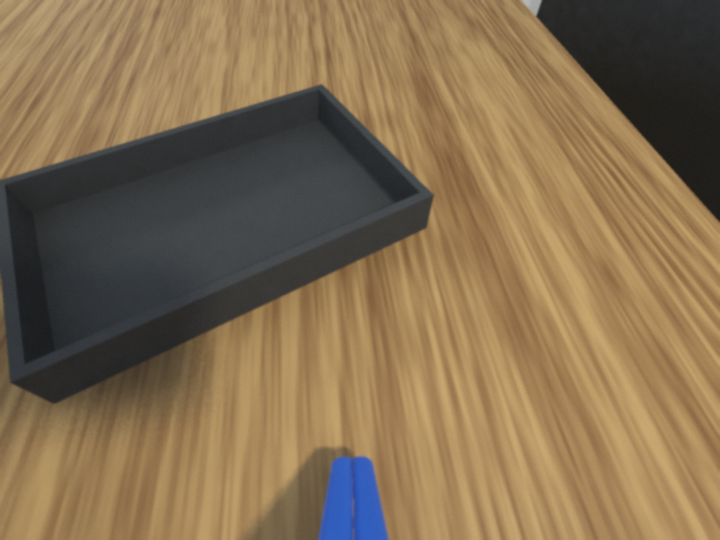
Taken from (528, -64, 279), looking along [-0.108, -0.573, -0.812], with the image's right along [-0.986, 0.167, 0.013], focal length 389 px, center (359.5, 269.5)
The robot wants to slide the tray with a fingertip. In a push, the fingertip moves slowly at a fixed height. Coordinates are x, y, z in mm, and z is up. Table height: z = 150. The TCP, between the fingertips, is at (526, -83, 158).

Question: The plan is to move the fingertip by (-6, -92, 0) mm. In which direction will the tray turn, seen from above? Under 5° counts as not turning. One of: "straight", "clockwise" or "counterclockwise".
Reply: counterclockwise

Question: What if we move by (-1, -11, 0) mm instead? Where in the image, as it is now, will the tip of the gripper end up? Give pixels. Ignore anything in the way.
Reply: (349, 423)

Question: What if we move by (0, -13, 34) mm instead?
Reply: (343, 377)
